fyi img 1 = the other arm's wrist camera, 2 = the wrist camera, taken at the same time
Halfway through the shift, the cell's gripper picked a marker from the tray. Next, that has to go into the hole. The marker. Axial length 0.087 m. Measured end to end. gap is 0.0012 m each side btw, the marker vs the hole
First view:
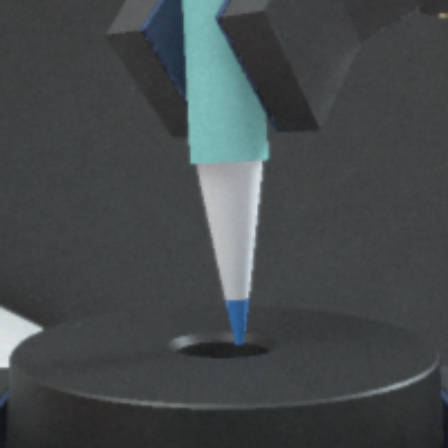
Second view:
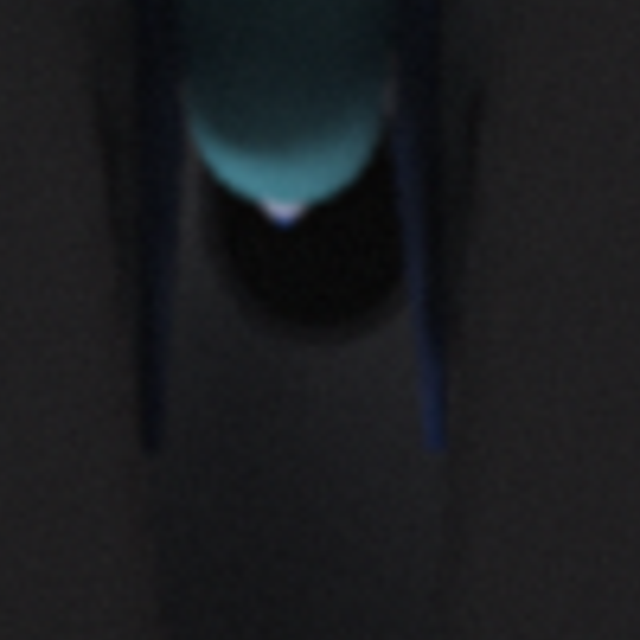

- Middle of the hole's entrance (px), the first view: (222, 344)
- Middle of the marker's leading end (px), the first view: (239, 343)
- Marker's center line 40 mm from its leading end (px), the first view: (224, 62)
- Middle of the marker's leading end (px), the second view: (285, 213)
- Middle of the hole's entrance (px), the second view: (319, 197)
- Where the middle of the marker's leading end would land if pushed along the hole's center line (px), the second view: (285, 213)
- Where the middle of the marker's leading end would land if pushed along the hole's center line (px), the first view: (239, 345)
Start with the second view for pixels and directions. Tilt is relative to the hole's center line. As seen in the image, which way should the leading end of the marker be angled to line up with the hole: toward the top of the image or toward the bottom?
top
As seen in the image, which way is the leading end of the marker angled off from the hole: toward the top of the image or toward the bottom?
bottom
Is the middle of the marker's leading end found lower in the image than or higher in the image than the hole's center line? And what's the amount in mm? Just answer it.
Lower, 1 mm
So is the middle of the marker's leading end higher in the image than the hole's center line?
No
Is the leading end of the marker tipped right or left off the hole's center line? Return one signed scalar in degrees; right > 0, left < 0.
-1
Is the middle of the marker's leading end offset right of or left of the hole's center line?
Left
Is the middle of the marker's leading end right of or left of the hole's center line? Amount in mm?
Left, 2 mm
